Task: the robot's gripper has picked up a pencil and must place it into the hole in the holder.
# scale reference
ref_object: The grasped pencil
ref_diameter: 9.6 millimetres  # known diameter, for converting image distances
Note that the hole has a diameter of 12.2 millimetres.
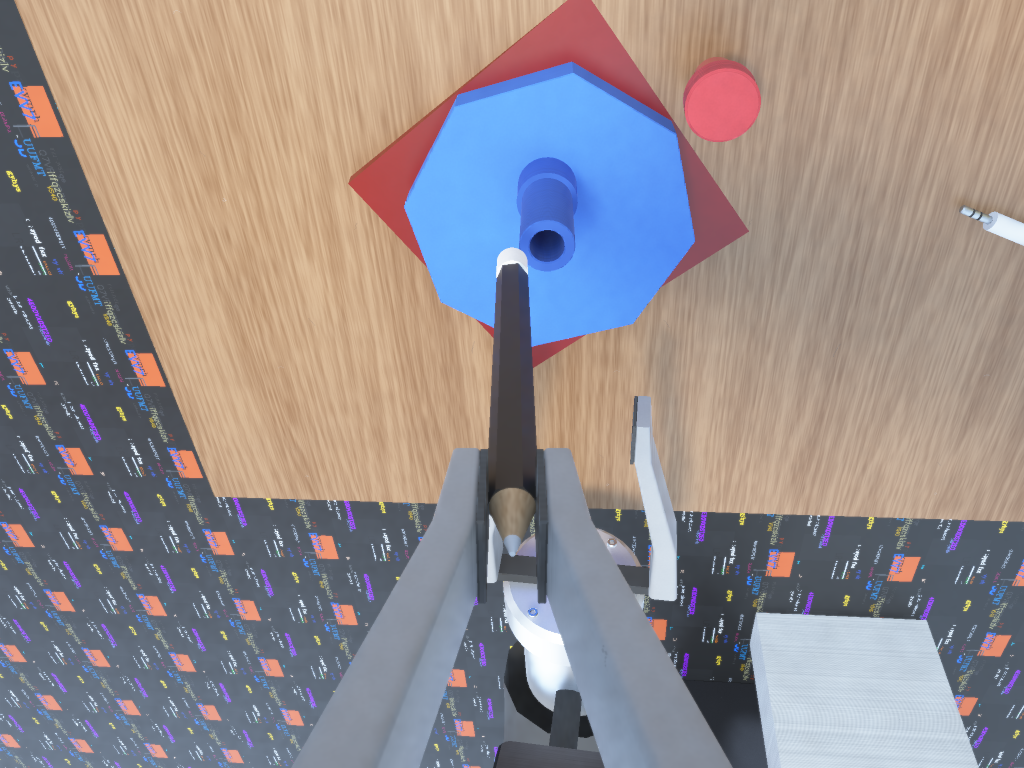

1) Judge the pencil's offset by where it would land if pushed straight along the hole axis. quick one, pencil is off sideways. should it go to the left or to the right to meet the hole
to the right

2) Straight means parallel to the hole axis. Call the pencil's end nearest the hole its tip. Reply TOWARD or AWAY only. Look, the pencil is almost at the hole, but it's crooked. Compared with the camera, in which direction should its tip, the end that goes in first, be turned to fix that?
TOWARD

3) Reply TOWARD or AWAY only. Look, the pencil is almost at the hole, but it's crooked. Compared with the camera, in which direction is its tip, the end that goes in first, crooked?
AWAY

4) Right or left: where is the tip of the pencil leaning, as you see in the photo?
left

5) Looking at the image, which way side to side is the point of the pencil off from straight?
Left

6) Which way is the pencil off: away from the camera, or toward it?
toward

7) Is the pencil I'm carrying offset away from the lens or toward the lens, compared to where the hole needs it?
It's offset toward the lens.

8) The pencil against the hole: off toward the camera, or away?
toward the camera
